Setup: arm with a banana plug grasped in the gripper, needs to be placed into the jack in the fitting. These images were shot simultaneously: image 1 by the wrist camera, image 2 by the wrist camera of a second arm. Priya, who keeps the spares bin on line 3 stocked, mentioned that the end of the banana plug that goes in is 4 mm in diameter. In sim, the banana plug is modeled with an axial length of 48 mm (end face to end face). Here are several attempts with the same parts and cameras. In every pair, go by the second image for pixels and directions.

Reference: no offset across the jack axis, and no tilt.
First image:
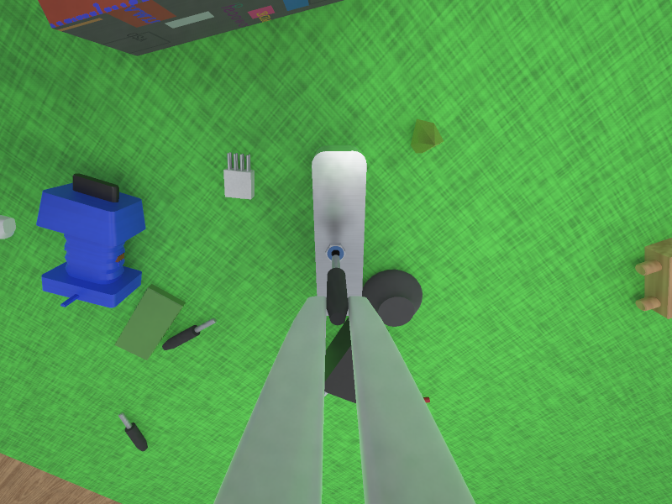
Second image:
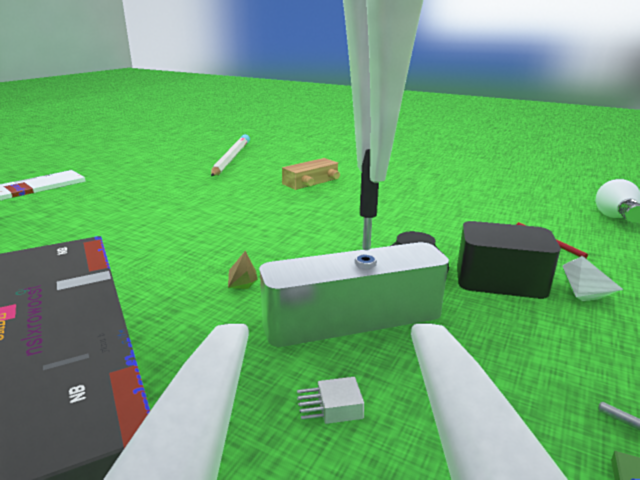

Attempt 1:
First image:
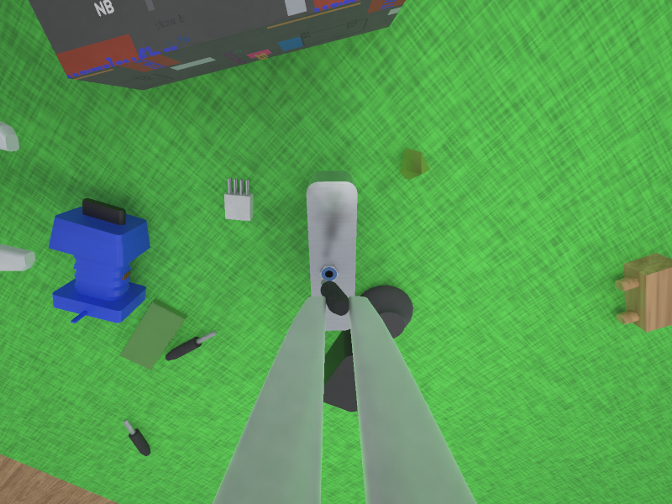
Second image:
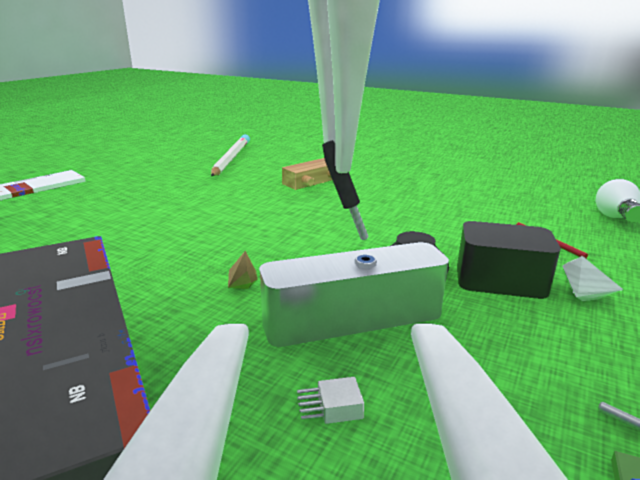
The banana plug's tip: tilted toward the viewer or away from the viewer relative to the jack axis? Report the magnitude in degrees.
0°

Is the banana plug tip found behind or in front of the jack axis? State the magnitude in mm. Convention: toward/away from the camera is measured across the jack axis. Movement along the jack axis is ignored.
2.7 mm in front

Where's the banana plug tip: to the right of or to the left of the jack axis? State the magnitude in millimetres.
0.9 mm left
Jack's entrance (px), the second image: (365, 258)
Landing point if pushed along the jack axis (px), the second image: (363, 261)
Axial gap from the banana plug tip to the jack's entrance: 12.1 mm

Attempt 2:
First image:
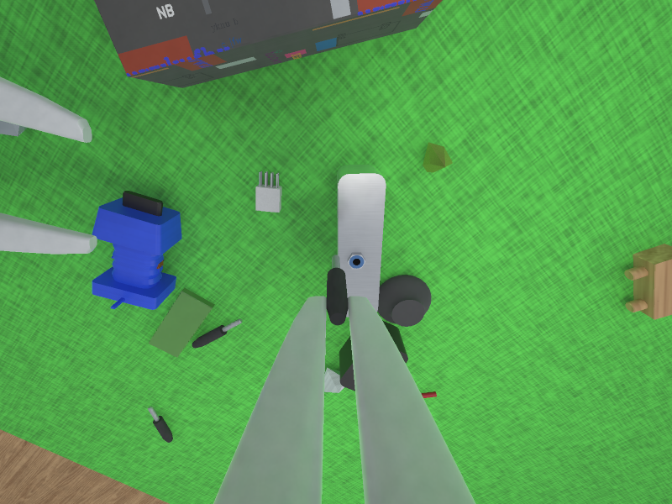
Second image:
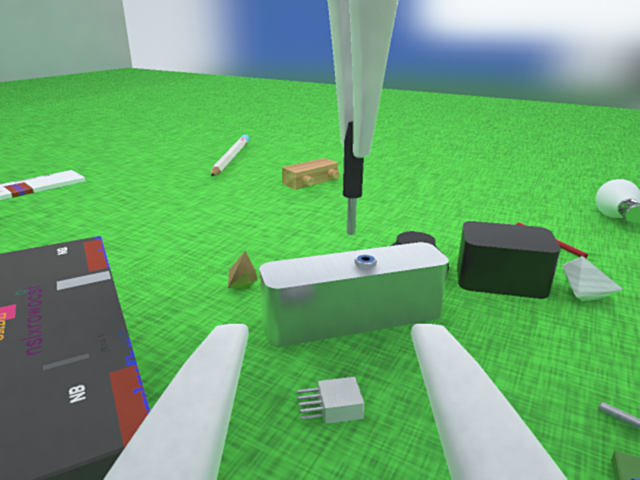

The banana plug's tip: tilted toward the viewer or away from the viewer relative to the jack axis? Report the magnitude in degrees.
0°

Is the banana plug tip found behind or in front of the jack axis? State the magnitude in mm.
16.4 mm in front

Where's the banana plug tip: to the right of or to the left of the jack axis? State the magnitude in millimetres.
7.4 mm left
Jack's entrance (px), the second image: (365, 258)
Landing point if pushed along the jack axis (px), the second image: (349, 274)
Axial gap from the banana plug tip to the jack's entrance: 20.5 mm
